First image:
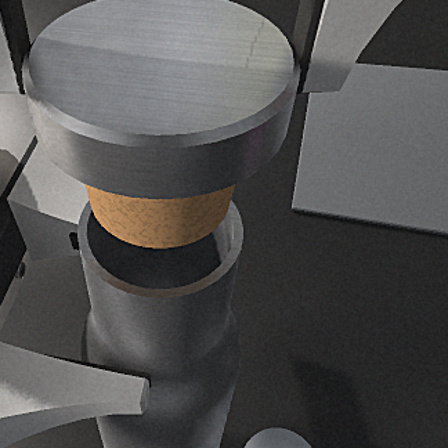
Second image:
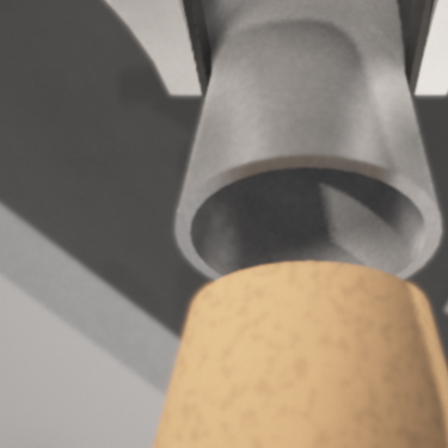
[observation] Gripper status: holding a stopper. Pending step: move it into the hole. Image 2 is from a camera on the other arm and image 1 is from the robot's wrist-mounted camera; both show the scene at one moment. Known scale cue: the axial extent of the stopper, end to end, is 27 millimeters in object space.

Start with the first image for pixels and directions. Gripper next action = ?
It's lined up and straight, so push it straight in.
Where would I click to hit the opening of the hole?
(159, 225)
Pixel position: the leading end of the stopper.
(159, 191)
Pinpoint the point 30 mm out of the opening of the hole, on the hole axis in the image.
(159, 91)
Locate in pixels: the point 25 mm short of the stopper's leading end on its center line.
(160, 65)
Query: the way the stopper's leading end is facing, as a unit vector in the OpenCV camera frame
[0.02, 0.69, 0.72]
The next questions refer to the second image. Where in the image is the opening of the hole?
(308, 244)
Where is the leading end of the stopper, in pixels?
(309, 320)
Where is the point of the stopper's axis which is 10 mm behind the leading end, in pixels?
(310, 432)
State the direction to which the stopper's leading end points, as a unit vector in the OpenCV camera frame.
[0.00, -0.75, 0.67]
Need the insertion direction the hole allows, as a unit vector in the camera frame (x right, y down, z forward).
[0.00, -0.74, 0.67]
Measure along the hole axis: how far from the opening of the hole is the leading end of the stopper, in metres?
0.0090 m
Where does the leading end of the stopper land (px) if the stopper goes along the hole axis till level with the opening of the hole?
(309, 244)
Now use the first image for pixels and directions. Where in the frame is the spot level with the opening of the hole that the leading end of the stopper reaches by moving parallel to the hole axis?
(160, 225)
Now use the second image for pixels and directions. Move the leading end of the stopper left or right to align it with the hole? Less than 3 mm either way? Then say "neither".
neither
